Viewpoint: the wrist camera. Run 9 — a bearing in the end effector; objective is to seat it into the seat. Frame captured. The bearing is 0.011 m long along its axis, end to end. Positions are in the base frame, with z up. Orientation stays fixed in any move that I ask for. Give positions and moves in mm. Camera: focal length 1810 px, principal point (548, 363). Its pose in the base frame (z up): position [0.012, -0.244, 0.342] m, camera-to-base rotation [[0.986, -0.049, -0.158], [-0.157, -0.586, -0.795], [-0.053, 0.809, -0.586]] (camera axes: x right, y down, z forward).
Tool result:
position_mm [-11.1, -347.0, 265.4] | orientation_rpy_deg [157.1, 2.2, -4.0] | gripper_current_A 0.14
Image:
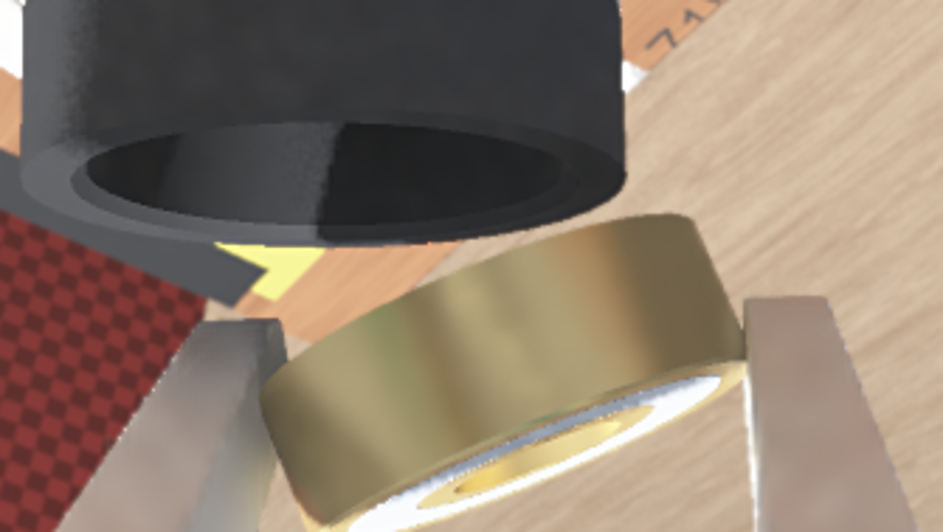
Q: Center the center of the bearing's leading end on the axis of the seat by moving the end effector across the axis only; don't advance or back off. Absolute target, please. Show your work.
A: Now at [-11.1, -347.0, 265.4]
Move by [-10.1, 1.9, 1.0]
x: -11.1 - 10.1 = -21.2
y: -347.0 + 1.9 = -345.1
z: 265.4 + 1.0 = 266.4
=> [-21.2, -345.1, 266.4]
